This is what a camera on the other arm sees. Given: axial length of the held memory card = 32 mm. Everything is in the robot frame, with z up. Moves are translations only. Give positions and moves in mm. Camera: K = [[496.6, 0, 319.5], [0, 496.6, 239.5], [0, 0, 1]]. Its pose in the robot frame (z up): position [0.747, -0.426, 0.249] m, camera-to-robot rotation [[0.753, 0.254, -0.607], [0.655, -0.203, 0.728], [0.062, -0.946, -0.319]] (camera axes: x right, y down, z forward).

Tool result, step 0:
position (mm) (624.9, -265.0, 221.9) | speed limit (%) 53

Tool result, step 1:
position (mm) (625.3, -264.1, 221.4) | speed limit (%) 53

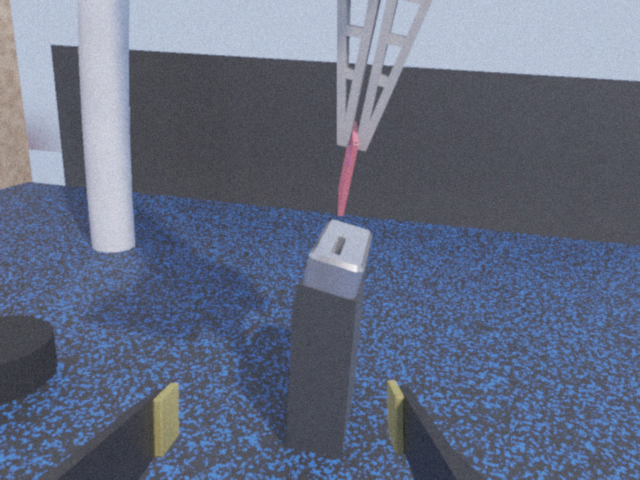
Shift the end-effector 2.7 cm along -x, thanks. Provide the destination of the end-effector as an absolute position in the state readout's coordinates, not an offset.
(598.3, -264.1, 221.4)

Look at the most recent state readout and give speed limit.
53%
